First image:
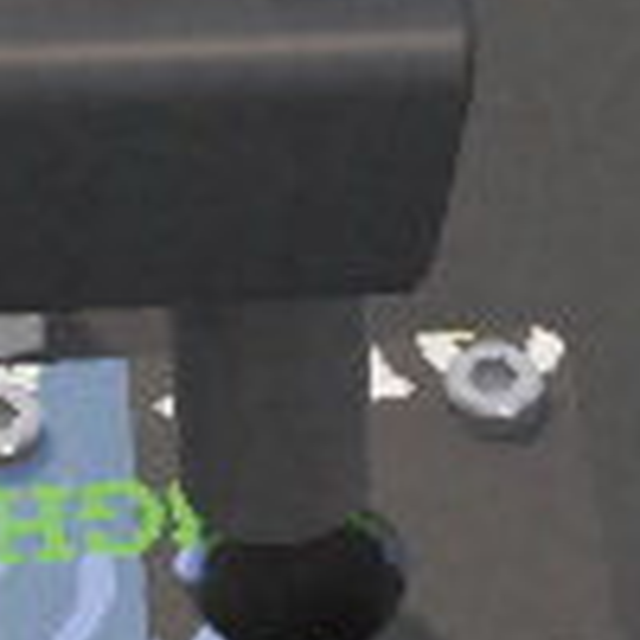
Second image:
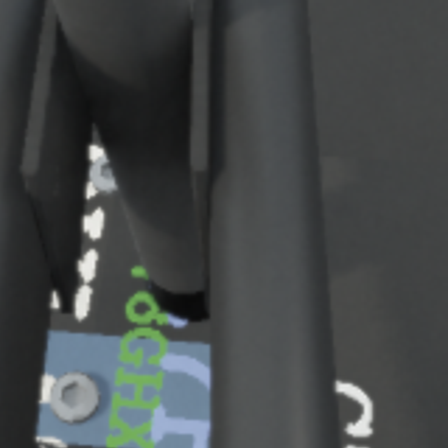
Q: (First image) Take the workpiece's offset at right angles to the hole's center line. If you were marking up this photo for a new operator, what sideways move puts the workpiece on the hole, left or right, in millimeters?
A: Right, 1.4 mm
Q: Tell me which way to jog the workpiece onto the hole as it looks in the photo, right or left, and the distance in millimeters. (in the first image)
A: Right, 1.4 millimeters
